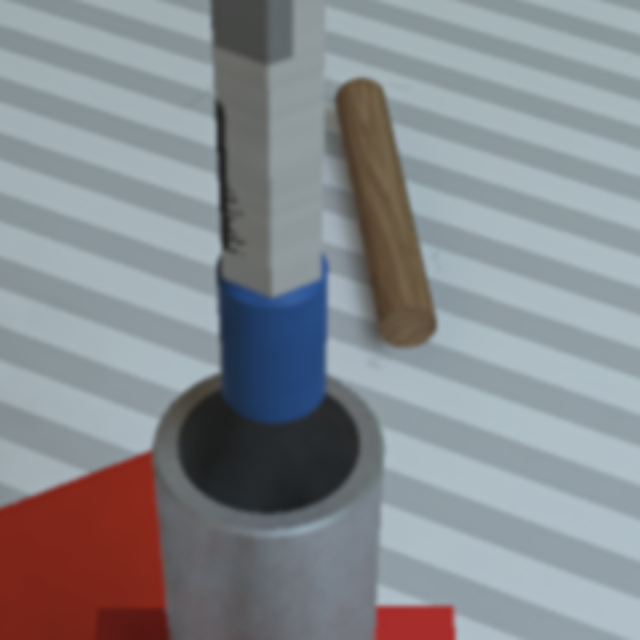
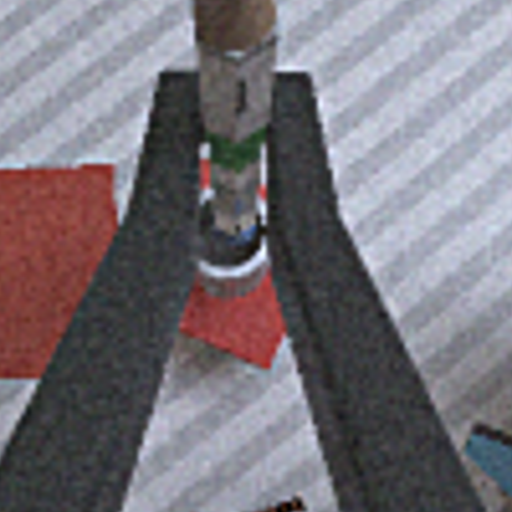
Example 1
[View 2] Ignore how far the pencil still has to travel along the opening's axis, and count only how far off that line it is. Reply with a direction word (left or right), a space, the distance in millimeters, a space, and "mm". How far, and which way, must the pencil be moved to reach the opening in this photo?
left 1 mm

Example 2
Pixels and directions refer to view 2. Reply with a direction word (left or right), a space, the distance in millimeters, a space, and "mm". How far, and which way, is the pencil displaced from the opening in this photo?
right 1 mm
